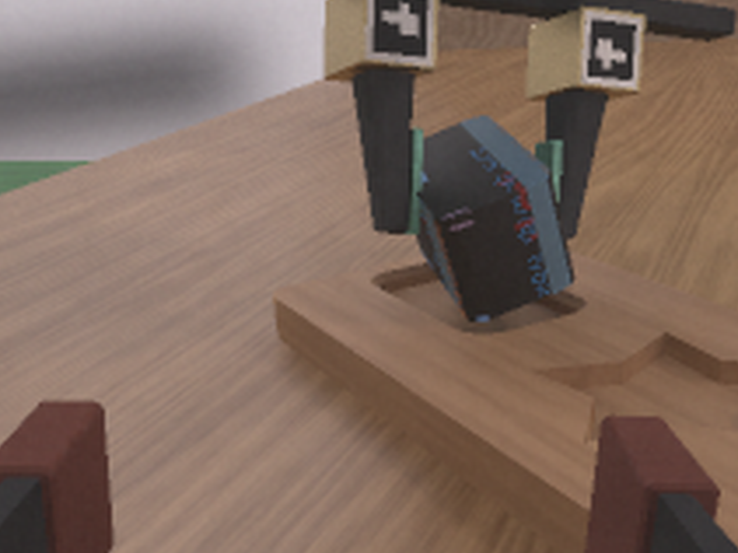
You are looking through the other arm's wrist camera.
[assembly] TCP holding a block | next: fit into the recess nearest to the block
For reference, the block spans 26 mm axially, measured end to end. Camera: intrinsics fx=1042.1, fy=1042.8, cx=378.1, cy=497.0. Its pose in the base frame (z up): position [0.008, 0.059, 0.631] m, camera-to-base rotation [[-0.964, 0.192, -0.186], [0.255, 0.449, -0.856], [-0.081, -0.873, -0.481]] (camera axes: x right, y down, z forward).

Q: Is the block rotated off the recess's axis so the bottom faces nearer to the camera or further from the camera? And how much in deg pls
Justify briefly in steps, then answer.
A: If it were straight, the block would be seen about 73° from end-on
It's seen about 63° from end-on
Its upper end leans 73 - 63 = 10° nearer to the camera, so its bottom points further from the camera
So: further, 10°
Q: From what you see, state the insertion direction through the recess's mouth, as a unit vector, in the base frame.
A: [0.00, 0.00, -1.00]
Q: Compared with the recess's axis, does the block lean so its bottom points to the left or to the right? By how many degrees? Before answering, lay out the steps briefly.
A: Bottom at (492, 262)
20 mm back along its center line: (470, 185)
If it were straight, that would be at (489, 177)
The difference has a component of 19.5 px to the left
At about 4.39 px/mm, that's 19.5 / 4.39 = 4.4 mm
Its upper end leans asin(4.4 / 20) = 13° that way, so its bottom points to the right
So: right, 13°
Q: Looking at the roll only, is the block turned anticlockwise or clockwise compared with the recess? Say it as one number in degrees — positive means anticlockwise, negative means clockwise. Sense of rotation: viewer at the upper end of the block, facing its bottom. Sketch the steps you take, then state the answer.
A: Across its bottom, its midline runs from (441, 283) to (542, 241)
Matched to the recess, that would run from (447, 288) to (536, 237)
So it's rolled about 15° clockwise
So: -15
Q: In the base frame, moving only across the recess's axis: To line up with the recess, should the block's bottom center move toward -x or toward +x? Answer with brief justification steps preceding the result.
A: Move to the right ≈ -4.9 mm, along [-0.94, 0.33, 0.00]
Move further from the camera ≈ 0.6 mm, along [-0.33, -0.94, 0.00]
x: -4.9 × -0.94 + 0.6 × -0.33 = 4.4 mm
So: +x
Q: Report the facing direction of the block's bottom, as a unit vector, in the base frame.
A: [-0.27, -0.10, -0.96]
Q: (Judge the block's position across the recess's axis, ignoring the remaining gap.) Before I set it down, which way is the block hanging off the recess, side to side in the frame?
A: Right
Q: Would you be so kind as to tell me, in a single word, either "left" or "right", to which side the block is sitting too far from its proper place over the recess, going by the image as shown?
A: right
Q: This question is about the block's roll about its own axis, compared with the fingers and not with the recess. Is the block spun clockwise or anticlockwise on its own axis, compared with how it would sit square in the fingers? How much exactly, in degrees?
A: clockwise, 10°
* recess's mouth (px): (472, 291)
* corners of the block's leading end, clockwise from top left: (416, 245), (509, 207), (581, 282), (471, 327)
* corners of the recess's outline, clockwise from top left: (370, 277), (468, 255), (589, 305), (477, 334)
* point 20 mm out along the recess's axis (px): (469, 208)
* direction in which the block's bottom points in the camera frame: [0.31, 0.74, 0.60]
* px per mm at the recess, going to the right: 4.1
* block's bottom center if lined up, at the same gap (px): (471, 262)
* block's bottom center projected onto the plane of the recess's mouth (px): (493, 290)
